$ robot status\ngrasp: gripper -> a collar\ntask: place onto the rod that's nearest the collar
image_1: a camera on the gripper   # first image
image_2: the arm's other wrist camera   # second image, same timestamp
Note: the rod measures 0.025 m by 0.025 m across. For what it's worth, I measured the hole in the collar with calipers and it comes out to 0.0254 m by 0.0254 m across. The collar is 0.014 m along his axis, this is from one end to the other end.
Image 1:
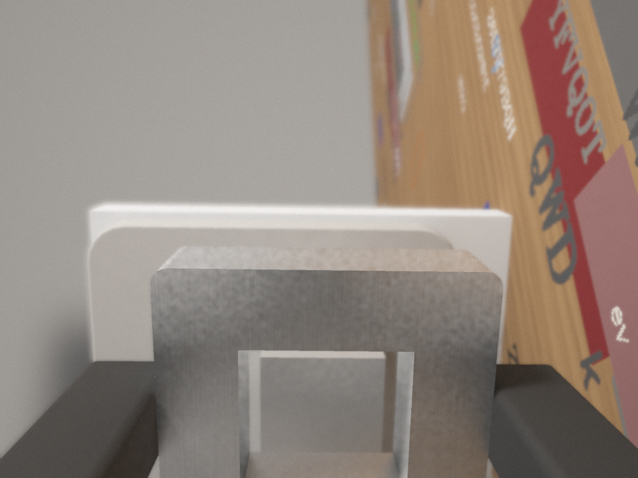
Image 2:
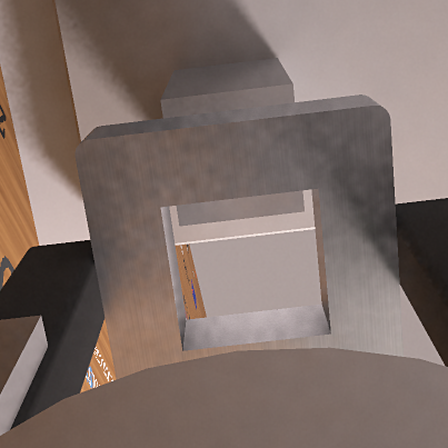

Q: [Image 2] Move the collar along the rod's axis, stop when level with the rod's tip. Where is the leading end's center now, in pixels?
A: (244, 223)
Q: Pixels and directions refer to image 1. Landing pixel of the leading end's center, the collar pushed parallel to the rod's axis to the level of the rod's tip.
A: (321, 353)
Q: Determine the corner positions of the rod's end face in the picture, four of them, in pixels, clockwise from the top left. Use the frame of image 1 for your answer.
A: (260, 357), (385, 358), (380, 471), (260, 470)
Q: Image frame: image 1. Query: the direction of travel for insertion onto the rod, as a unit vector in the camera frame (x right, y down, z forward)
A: [-0.02, -0.19, 0.98]
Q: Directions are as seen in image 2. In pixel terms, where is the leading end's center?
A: (246, 247)
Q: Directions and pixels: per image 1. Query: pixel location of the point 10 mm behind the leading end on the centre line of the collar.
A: (324, 417)
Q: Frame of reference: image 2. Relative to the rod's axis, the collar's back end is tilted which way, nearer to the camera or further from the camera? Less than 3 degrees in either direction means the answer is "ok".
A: ok
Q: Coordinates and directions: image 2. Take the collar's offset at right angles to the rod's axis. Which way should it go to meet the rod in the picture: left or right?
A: Left
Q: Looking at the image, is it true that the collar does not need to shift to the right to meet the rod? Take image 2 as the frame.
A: Yes
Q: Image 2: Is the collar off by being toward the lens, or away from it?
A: Away from the lens, 13.3 mm.
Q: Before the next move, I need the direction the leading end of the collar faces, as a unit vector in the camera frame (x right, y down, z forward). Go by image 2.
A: [-0.02, -0.33, 0.94]
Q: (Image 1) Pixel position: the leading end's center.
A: (322, 386)
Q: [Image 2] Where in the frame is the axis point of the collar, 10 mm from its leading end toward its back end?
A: (247, 264)
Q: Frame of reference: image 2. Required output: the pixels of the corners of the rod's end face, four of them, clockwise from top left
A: (160, 99), (293, 83), (304, 211), (179, 226)
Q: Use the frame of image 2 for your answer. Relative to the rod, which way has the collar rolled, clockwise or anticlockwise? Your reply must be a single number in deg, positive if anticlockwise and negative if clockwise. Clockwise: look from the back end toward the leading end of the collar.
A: 0
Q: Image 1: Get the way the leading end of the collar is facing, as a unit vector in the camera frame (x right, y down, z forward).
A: [-0.02, -0.22, 0.98]
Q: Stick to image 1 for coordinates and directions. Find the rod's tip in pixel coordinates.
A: (321, 415)
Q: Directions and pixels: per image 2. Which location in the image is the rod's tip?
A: (234, 157)
